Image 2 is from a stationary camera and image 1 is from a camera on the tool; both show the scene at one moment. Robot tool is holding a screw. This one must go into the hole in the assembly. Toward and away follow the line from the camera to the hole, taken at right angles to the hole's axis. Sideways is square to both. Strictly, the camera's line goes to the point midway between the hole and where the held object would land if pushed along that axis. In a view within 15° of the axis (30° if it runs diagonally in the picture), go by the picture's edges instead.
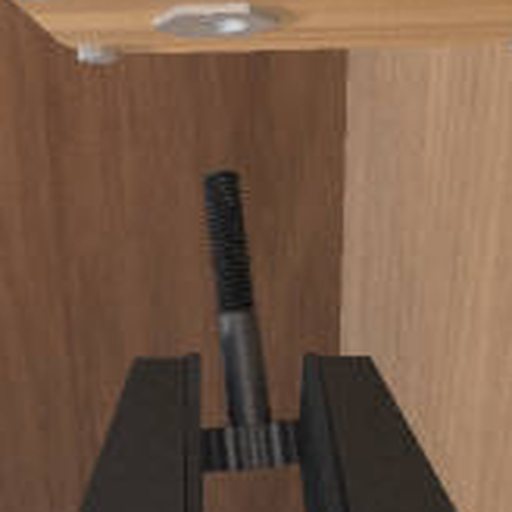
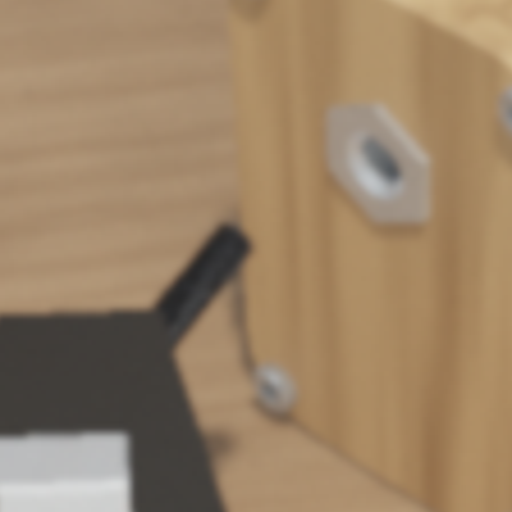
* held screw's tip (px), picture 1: (220, 175)
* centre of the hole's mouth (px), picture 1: (215, 26)
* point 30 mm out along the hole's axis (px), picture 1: (221, 269)
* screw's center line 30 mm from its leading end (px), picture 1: (253, 442)
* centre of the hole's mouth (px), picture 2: (374, 166)
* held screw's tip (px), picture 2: (235, 238)
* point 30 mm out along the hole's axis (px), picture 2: (181, 304)
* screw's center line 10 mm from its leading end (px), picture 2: (185, 300)
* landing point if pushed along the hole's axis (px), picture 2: (353, 155)
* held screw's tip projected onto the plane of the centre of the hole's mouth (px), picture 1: (216, 31)
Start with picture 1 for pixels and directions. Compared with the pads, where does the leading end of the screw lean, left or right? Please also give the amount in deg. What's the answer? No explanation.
left, 5°
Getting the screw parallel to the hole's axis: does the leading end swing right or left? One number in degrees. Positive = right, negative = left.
6
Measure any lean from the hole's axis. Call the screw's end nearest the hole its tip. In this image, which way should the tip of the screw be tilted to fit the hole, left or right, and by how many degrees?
Right, 6 degrees
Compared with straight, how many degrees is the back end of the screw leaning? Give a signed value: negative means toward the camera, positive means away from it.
-12°
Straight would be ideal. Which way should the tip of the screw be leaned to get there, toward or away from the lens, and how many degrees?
Toward the lens, 12°
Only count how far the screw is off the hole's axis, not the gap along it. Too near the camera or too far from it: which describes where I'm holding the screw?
Too far from it.
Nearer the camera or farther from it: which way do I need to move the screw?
Nearer the camera.
